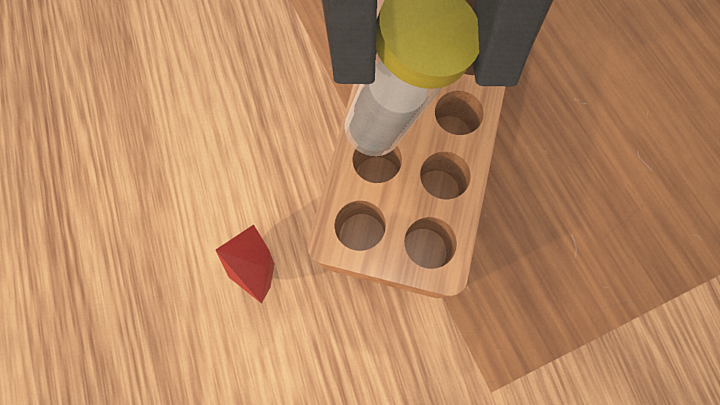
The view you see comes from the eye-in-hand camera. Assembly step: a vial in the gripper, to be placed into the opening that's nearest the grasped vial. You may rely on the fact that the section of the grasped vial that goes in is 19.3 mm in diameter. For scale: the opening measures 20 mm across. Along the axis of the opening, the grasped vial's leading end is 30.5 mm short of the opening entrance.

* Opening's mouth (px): x=377, y=159
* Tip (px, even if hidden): x=372, y=130
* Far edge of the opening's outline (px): x=377, y=136
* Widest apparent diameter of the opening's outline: 49 px
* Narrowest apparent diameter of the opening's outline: 46 px
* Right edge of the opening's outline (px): x=401, y=159
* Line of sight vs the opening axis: 20.2°
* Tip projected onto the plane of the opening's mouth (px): x=372, y=161

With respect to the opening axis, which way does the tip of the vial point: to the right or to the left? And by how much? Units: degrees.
13.9° left

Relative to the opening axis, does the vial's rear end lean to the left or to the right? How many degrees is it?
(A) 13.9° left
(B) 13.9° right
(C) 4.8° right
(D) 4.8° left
B

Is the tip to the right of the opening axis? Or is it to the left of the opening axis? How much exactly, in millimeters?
1.8 mm left
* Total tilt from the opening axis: 13.9°
